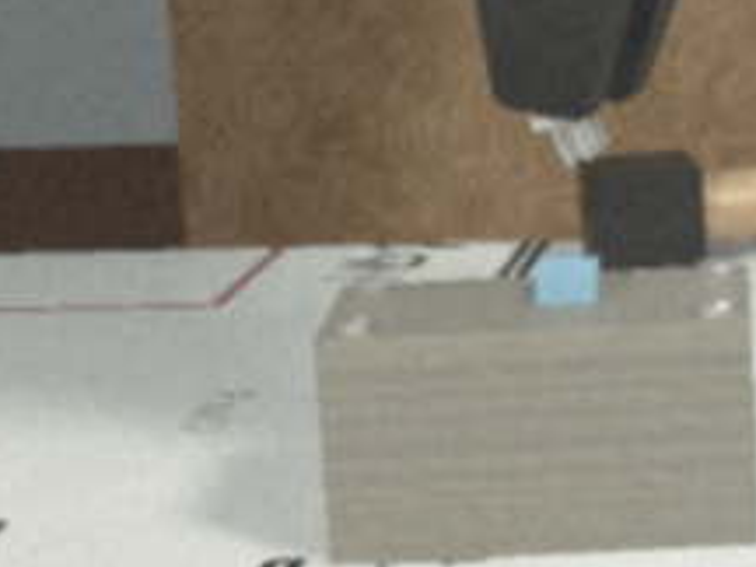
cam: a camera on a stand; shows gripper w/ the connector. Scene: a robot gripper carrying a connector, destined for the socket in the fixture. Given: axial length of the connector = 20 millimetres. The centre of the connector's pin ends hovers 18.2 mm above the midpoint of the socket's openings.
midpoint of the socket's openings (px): (566, 267)
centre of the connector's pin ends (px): (589, 154)
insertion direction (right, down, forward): [0.05, 0.99, 0.16]
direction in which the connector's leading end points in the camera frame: [0.41, 0.90, 0.15]
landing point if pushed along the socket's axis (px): (596, 265)
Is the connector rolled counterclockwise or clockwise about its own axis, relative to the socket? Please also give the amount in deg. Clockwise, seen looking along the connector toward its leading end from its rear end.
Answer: Hard to tell from this view: somewhere between 29° clockwise and 4° counterclockwise. I'd look again from closer, or from another side.
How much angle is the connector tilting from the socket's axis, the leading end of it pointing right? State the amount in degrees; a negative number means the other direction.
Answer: 21
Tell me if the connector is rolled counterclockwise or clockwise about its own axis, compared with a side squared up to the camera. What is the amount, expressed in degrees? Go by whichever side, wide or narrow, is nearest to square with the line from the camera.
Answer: Hard to tell from this view: somewhere between 51° clockwise and 18° clockwise. I'd look again from closer, or from another side.
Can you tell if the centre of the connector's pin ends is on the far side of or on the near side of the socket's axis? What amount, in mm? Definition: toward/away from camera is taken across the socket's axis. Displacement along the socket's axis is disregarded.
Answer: Can't tell exactly from this view: somewhere between 9.0 mm to the near side and 2.0 mm to the far side. I'd look again from closer, or from another side.
